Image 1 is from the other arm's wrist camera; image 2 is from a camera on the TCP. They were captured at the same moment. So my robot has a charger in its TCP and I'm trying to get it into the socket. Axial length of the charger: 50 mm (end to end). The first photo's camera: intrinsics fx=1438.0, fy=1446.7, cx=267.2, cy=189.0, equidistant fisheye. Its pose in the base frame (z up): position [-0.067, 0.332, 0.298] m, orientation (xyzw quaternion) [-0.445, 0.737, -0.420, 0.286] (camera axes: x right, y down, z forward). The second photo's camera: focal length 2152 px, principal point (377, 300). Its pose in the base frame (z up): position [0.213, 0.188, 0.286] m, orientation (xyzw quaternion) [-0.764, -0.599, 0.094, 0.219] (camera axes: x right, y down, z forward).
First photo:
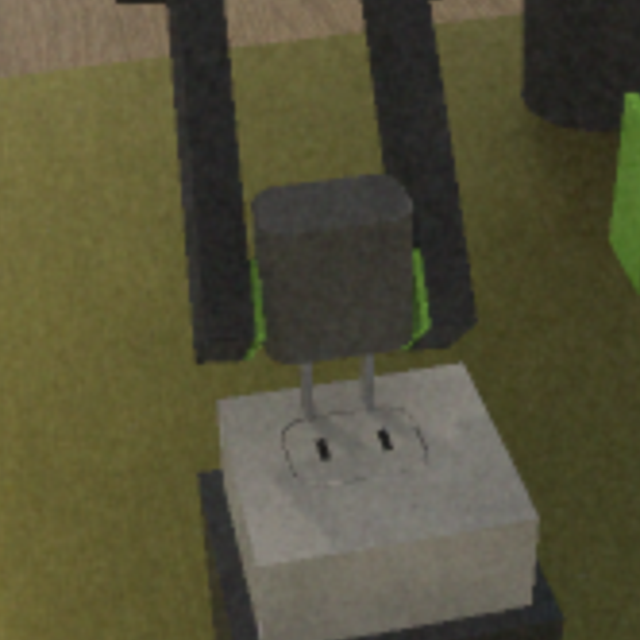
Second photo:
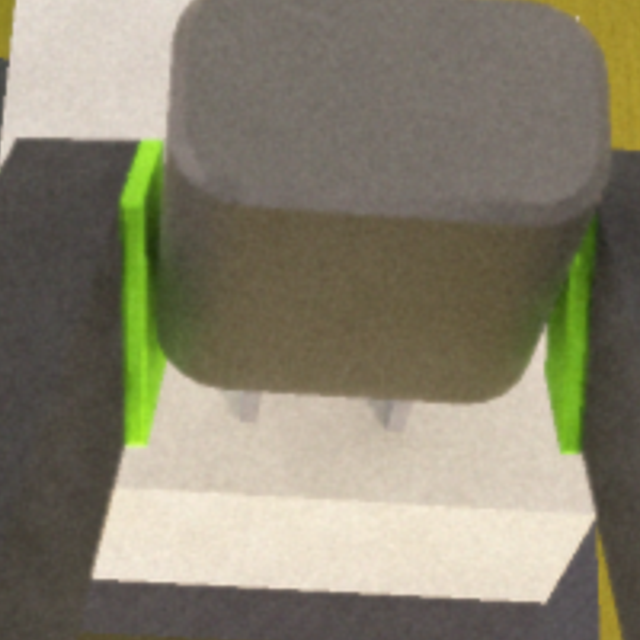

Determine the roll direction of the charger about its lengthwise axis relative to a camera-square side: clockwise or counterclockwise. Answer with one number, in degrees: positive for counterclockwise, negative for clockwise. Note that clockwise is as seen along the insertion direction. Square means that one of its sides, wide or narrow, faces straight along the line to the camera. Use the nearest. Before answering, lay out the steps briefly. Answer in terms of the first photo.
Across its leading end, its midline runs from (303, 415) to (370, 404)
Square to the camera, that would run from (303, 410) to (371, 408)
So it's rolled about 11° counterclockwise
Answer: 11

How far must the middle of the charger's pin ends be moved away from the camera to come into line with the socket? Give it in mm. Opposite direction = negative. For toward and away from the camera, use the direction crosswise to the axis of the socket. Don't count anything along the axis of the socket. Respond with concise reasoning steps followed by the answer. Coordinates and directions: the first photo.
The first photo: leading end at (337, 409), socket at (354, 444)
The second photo: leading end at (322, 395), socket at (315, 275)
Let g be the gap along the axis, d the offset away from the first photo's camera, and s the offset to the right in the first photo
s ≈ -3.2 mm
In the first photo it looks 7.3 mm out along the axis: 0.78 g + 0.63 d = 7.3
In the second photo it looks -10.1 mm out along the axis: 0.47 g - 0.88 d + 0.05 s = -10.1
Solving: g = 0.2 mm, d = 11.4 mm
Answer: -11.4

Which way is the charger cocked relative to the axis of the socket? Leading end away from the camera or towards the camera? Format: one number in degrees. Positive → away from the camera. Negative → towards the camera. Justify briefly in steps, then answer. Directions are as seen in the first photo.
Leading end at (337, 409)
30 mm back along its center line: (334, 287)
If it were straight, that would be at (334, 287)
The difference has a component of 0.0 px towards the camera
At about 2.79 px/mm, that's 0.0 / 2.79 = 0.0 mm
Its tail end leans asin(0.0 / 30) = 0° that way
Answer: 0

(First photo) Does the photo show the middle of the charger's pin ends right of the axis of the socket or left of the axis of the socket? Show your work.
Leading end at (337, 409), socket at (354, 444)
Gap along the axis ≈ 0.2 mm
Pushed straight in, it lands at (337, 410)
Its miss has a component of 15.8 px left
Scale that way ≈ 4.91 px/mm
Offset = 15.8 / 4.91 = 3.2 mm
Answer: Left

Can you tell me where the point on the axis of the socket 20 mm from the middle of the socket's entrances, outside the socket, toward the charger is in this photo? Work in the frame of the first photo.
(352, 364)

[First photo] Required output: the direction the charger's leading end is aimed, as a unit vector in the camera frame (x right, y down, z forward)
[0.05, 0.87, 0.48]

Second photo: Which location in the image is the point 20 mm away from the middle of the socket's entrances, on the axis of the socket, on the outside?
(339, 162)

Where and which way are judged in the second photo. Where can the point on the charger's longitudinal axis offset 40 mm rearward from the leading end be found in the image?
(376, 163)

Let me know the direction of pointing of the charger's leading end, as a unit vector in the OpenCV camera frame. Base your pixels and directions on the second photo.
[-0.12, 0.45, 0.89]

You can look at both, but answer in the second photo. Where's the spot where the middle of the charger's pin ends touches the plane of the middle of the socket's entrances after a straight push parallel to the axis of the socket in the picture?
(322, 396)
